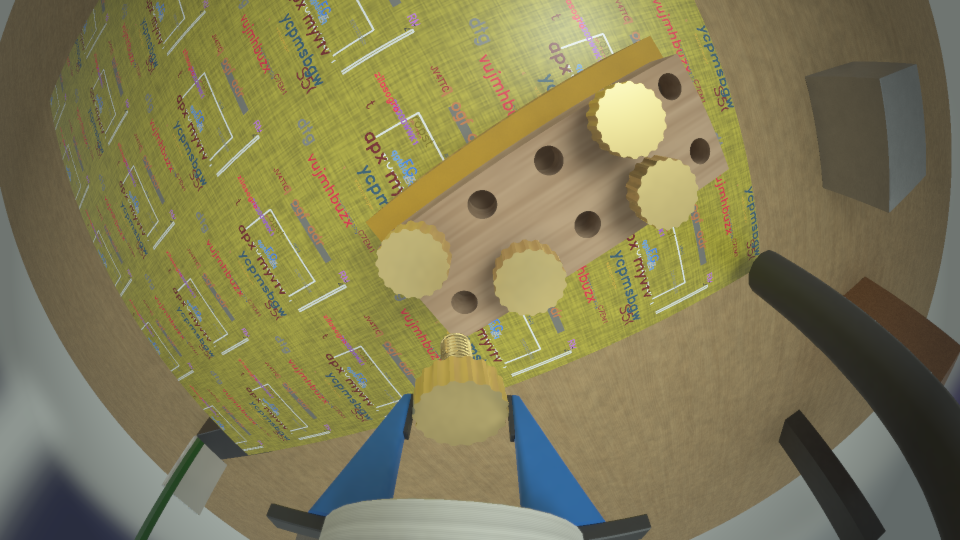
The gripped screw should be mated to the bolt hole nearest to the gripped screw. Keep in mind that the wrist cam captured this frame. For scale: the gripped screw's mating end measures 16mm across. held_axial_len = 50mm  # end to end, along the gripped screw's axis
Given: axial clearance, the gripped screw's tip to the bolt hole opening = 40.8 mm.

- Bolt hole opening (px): (464, 302)
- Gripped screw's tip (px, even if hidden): (455, 344)
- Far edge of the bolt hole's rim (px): (463, 314)
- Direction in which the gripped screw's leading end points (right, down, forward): [-0.10, -0.38, 0.92]
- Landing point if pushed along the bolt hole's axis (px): (459, 305)

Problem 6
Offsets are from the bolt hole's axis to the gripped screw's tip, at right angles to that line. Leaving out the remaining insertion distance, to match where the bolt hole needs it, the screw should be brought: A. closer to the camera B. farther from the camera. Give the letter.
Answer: A

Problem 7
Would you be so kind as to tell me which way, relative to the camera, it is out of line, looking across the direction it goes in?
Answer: Away from the camera

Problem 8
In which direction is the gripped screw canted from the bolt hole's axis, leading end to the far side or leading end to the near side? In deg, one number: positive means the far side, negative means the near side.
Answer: 1

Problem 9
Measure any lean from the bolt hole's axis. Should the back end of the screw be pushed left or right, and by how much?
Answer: Left, 6°

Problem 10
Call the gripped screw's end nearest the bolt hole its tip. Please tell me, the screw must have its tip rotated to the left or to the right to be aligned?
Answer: To the right.

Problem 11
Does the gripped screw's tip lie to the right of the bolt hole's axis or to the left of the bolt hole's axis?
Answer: Left

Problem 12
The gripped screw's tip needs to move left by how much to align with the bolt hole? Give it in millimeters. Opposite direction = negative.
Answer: -2.7
